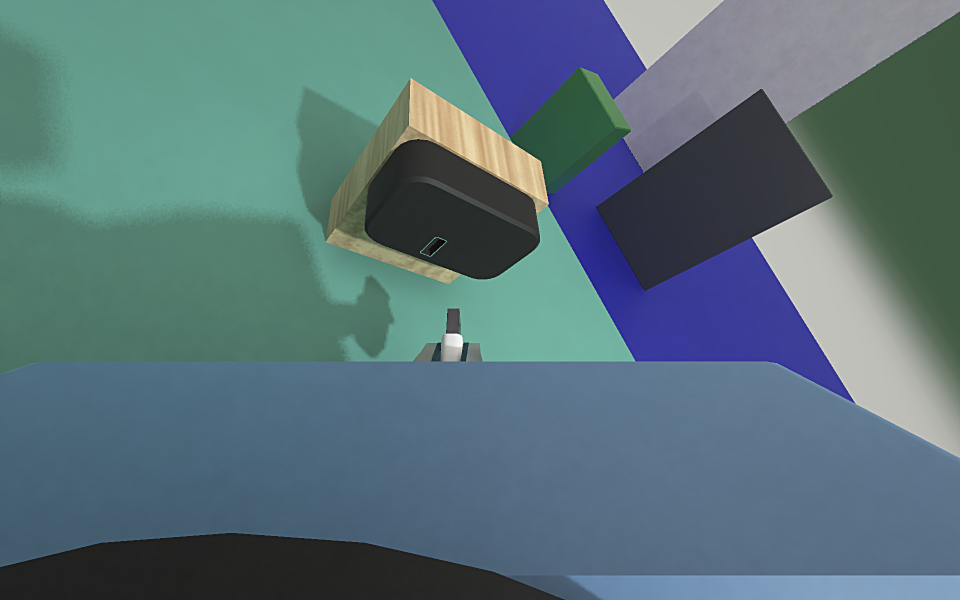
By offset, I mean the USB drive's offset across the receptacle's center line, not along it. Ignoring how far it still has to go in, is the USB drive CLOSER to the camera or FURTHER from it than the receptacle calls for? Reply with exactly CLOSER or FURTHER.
FURTHER
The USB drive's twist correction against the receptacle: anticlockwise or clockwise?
The twist correction is clockwise.
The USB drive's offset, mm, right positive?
8 mm
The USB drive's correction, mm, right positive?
-8 mm
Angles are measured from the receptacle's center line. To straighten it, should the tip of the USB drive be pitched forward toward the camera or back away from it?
The tip should be pitched forward toward the camera.
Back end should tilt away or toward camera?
away
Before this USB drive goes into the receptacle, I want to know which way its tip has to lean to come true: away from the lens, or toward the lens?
Toward the lens
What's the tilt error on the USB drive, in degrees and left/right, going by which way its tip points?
4° right
